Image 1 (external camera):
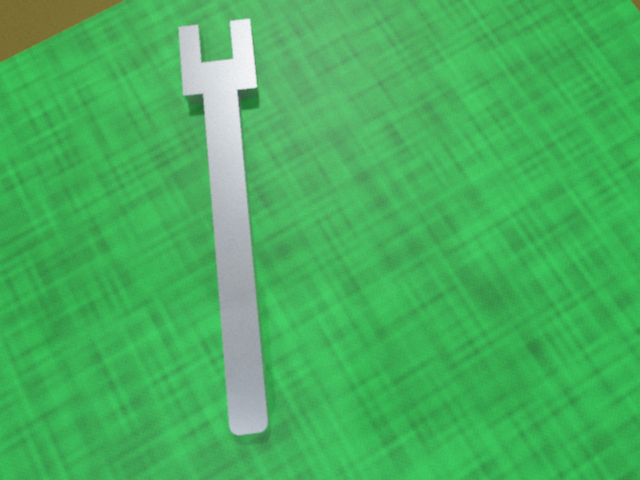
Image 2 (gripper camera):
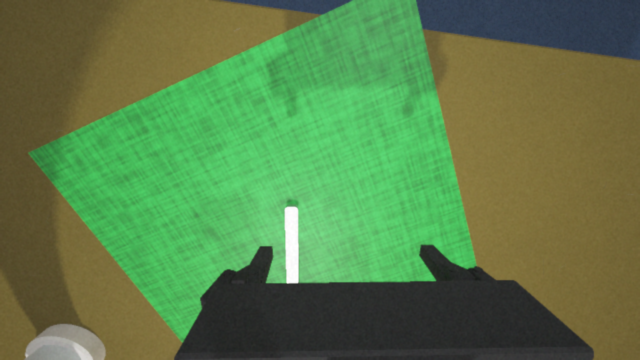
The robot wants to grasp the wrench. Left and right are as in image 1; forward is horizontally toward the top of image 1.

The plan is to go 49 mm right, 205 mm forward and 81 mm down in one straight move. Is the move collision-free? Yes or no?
Yes
